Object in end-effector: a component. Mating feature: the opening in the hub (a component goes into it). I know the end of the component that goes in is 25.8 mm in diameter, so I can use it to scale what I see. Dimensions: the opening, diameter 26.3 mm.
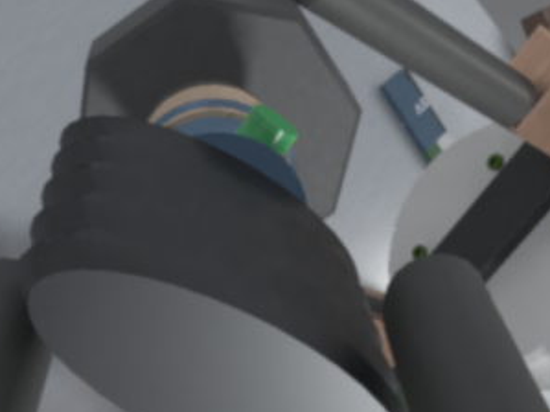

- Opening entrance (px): (209, 146)
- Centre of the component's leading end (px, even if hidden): (212, 153)
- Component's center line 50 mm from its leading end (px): (222, 293)
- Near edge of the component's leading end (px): (206, 86)
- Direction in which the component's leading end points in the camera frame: [-0.05, -0.50, 0.87]
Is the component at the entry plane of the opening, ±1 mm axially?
No
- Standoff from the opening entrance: 0.0139 m
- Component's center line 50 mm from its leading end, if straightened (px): (224, 293)
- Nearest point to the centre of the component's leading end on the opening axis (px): (211, 173)
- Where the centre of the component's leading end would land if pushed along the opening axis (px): (209, 126)
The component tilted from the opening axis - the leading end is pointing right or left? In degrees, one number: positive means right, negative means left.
0.3
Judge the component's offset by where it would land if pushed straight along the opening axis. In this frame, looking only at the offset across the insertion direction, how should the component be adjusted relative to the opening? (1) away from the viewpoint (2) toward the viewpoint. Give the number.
1
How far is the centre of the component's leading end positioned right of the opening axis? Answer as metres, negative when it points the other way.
0.0003
